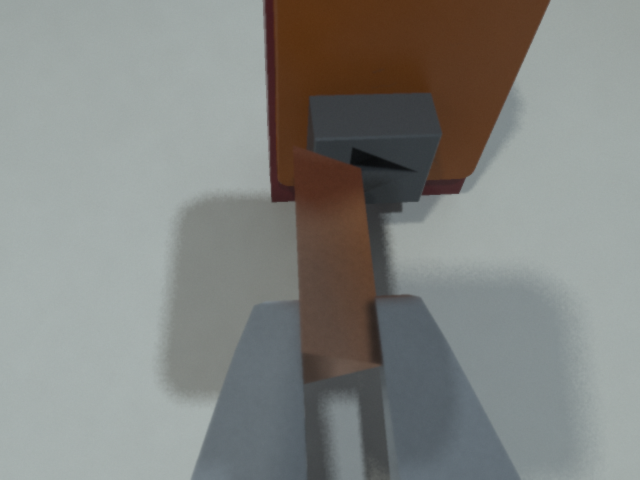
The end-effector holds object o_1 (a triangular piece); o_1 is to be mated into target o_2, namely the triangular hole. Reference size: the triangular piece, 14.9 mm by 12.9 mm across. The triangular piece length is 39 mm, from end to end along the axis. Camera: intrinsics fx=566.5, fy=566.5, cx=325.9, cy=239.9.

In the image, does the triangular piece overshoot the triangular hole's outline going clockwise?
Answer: No.

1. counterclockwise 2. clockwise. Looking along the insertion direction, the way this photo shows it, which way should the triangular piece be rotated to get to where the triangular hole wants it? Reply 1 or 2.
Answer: 2

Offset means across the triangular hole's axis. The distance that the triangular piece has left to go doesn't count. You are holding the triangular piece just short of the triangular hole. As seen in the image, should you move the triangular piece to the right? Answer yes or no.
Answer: Yes

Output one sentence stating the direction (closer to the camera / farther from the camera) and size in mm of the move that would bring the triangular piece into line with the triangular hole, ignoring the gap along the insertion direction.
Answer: Move it 12.6 mm farther from the camera.

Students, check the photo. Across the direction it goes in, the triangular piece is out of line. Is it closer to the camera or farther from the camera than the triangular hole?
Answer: Closer

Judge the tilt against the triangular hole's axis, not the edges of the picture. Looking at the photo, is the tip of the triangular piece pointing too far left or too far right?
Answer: It's pointing too far right.

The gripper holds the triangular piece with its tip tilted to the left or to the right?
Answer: The tip is tilted to the right.

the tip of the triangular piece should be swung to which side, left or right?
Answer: left
